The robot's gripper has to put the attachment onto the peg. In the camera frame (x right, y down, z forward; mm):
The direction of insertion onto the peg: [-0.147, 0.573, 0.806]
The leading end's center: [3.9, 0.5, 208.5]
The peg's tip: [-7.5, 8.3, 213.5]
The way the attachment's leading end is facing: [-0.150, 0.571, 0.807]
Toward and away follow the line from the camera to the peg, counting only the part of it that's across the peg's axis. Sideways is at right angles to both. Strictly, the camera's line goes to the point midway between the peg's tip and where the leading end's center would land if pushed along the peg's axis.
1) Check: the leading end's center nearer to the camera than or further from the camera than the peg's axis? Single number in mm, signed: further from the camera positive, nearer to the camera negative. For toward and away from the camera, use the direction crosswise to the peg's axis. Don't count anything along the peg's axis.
5
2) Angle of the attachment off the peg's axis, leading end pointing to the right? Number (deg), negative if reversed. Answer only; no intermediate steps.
0
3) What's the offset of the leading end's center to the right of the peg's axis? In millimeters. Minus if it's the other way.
9
